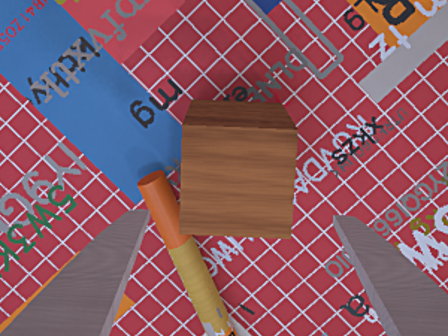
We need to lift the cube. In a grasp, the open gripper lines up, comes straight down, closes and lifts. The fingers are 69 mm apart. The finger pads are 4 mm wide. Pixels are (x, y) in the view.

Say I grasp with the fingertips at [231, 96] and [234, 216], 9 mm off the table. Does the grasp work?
Yes.
